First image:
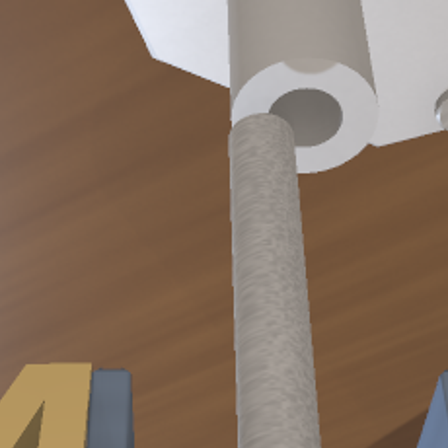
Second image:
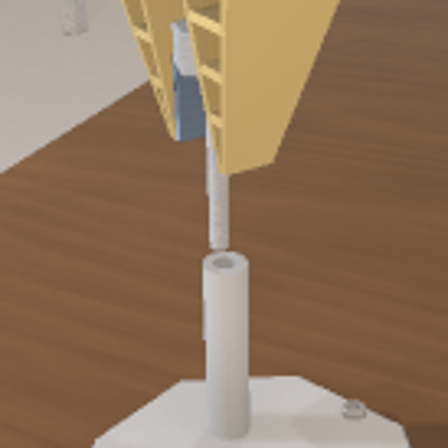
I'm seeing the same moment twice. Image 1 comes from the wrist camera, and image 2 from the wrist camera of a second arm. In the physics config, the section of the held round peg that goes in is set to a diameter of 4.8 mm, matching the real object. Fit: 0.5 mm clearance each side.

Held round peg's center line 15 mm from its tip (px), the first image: [270, 293]
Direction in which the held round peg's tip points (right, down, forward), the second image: [0.09, 0.86, 0.51]
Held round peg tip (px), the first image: [261, 138]
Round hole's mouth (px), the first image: [305, 118]
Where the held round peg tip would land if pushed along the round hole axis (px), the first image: [259, 111]
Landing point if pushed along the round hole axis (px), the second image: [220, 256]
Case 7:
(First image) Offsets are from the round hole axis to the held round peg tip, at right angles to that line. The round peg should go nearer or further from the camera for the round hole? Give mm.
Further, 1.0 mm.
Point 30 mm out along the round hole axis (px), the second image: [222, 150]
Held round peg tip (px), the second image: [219, 245]
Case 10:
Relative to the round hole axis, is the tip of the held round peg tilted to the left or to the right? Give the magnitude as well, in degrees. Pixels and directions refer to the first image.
0°
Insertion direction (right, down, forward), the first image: [-0.07, -0.78, 0.63]
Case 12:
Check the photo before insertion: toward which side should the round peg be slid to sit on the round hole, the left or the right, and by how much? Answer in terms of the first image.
The right, 3.3 mm
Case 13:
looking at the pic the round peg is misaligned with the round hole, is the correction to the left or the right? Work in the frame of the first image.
to the right
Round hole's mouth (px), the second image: [224, 262]
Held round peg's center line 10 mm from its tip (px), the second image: [218, 209]
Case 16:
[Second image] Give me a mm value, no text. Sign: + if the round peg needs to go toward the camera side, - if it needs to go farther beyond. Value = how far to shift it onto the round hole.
3.3
